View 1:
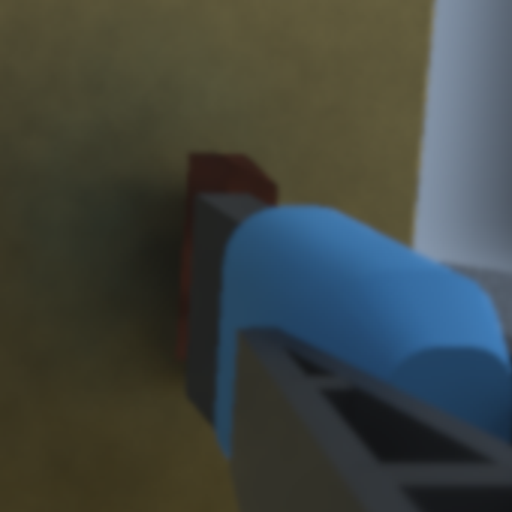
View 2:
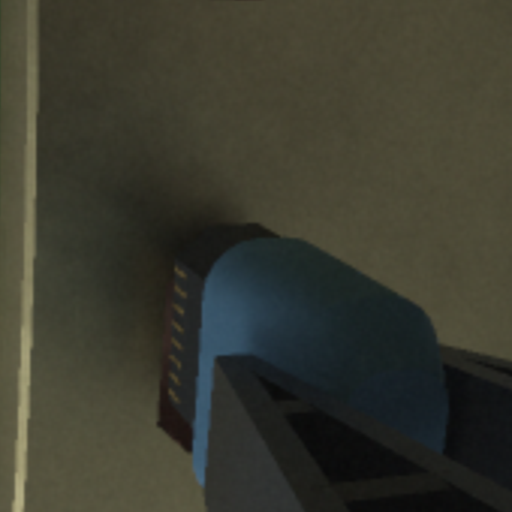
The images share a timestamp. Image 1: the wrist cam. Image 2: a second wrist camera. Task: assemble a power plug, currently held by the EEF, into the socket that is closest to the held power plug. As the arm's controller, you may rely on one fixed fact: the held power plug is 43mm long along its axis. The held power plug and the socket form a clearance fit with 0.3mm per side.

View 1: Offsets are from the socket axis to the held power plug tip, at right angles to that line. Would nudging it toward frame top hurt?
No
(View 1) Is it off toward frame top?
No
